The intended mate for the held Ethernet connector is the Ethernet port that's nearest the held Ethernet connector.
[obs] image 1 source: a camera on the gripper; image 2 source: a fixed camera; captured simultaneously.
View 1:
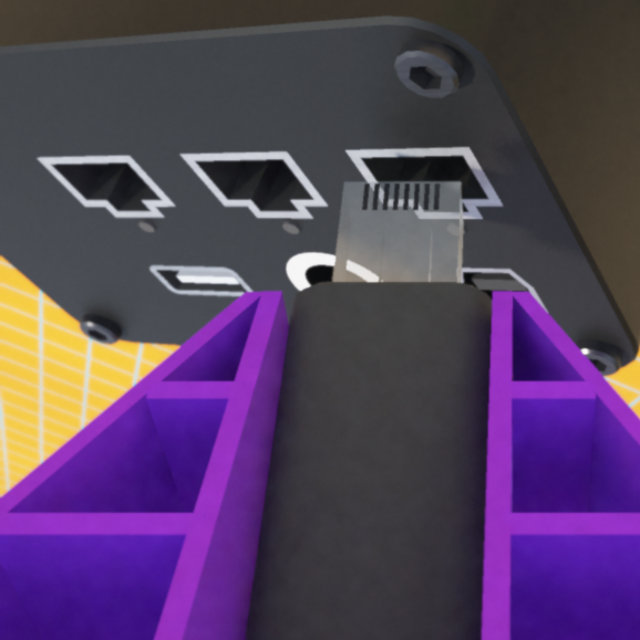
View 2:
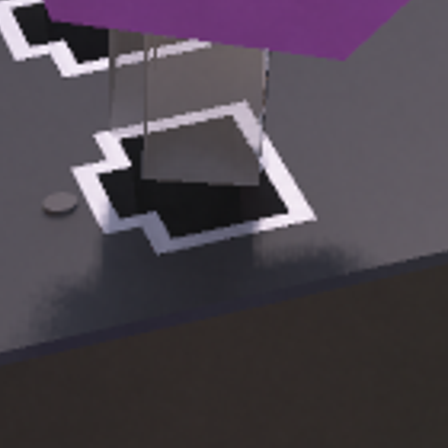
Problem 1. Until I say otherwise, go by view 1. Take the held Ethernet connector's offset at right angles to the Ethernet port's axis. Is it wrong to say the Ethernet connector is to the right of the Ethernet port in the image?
Yes
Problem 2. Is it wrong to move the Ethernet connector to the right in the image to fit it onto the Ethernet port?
No
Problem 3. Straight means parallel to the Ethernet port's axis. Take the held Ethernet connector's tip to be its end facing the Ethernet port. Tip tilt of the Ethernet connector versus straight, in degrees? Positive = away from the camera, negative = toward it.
+11°
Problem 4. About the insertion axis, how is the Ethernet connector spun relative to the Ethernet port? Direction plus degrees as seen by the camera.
CW 20°
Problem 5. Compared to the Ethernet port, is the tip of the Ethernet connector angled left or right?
Left.
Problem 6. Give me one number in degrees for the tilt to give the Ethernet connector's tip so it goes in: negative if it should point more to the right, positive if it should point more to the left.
-13°
